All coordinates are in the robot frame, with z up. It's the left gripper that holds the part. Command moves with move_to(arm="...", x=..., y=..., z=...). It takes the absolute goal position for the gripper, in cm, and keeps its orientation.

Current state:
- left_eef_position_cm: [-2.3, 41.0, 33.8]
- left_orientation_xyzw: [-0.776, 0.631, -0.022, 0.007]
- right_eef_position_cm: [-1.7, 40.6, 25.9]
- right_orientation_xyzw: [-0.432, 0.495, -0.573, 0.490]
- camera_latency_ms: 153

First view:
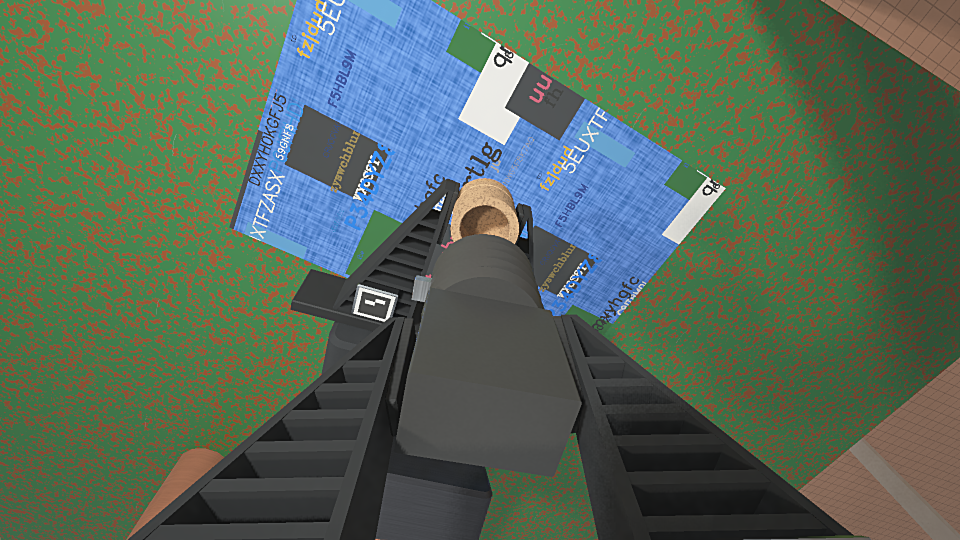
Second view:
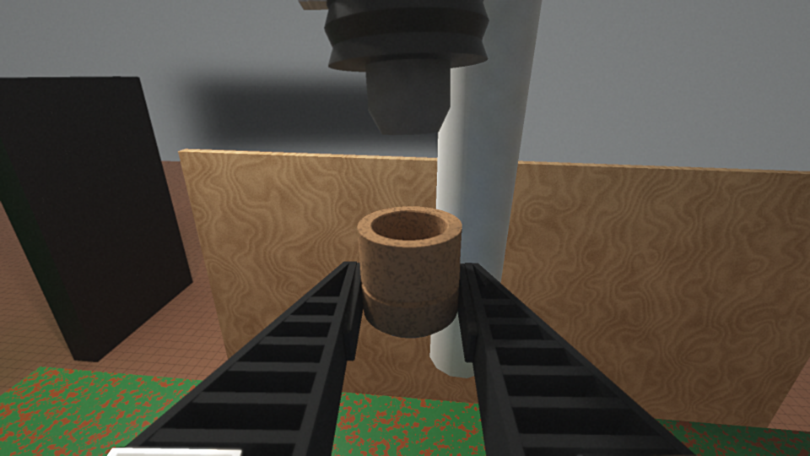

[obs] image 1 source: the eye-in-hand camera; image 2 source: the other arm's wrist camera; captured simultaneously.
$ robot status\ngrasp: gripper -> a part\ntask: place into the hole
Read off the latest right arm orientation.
[-0.432, 0.495, -0.573, 0.490]

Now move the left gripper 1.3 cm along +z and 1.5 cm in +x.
move_to(arm="left", x=-0.8, y=41.0, z=35.1)
